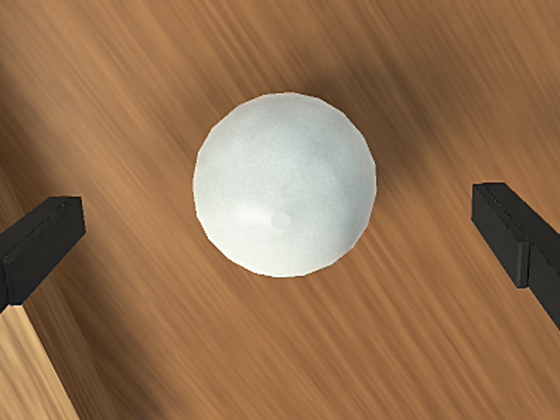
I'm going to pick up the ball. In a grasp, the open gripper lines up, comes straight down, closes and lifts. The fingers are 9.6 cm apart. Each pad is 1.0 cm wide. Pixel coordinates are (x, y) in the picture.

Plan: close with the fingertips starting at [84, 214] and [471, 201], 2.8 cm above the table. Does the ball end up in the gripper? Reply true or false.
true
